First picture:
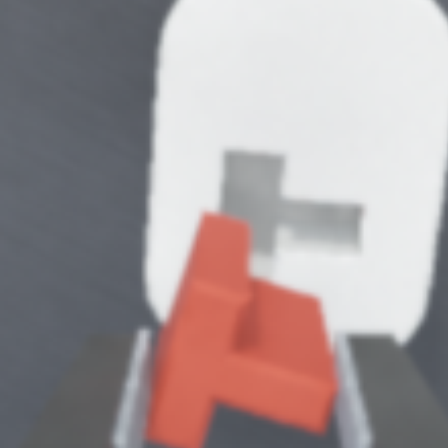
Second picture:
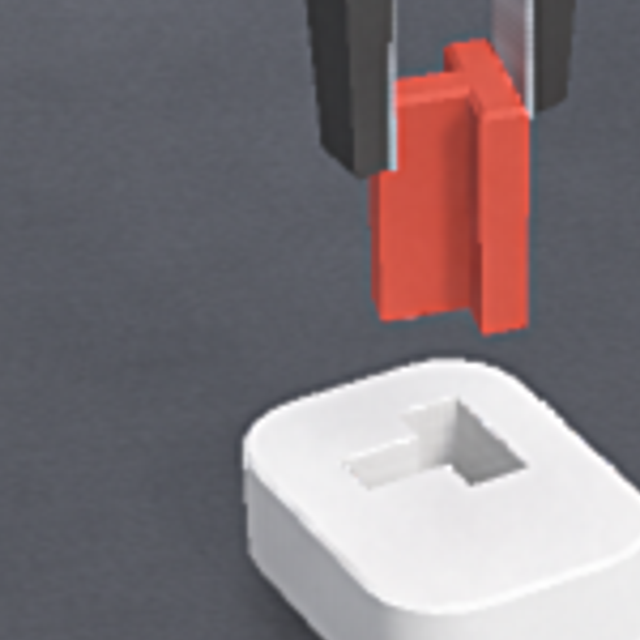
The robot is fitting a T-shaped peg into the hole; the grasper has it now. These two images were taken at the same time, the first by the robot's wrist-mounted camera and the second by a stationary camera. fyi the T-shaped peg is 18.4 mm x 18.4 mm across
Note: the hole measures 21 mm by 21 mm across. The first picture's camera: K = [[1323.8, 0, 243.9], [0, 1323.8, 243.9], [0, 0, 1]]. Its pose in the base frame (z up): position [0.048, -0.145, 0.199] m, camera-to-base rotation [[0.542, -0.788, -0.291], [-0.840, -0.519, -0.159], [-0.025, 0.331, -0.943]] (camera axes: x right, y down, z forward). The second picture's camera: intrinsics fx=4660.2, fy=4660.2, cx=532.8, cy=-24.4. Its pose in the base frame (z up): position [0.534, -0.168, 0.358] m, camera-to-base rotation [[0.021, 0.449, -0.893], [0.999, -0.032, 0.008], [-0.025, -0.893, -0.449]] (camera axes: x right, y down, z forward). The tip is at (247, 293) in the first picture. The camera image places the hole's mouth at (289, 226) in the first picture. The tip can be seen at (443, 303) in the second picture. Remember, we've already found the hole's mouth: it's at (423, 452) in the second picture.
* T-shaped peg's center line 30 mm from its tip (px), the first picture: (249, 369)
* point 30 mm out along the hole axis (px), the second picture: (415, 260)
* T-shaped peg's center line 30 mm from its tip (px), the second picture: (441, 118)
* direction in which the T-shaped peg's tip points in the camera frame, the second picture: [0.00, 0.85, 0.53]
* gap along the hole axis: 0.0201 m
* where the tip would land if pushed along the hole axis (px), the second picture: (448, 430)
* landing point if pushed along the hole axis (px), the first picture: (250, 242)
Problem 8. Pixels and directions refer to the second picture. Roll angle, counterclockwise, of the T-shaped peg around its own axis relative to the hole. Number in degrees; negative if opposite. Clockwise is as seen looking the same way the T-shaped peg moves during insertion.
-13
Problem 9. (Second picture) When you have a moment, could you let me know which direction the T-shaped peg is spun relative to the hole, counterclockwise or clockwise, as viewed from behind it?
Clockwise
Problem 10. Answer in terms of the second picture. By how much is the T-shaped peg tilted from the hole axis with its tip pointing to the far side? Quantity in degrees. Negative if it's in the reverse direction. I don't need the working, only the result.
5
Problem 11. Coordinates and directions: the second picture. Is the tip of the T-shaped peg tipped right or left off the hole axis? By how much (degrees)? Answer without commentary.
left, 1°
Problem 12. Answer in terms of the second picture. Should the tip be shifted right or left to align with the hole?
left
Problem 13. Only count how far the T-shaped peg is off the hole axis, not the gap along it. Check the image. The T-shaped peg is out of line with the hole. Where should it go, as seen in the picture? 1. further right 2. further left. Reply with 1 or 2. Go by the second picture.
2
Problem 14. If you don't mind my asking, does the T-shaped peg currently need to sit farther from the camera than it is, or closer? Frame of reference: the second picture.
closer
